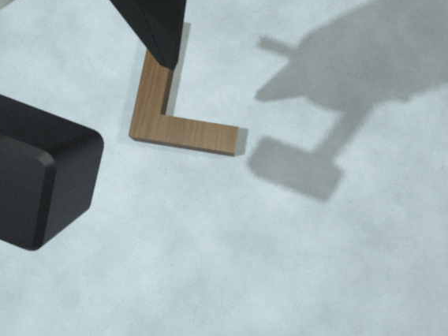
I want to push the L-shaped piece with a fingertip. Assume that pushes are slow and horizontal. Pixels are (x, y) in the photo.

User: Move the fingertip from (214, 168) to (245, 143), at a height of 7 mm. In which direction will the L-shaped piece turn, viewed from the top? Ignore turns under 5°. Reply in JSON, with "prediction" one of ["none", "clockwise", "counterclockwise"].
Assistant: {"prediction": "counterclockwise"}
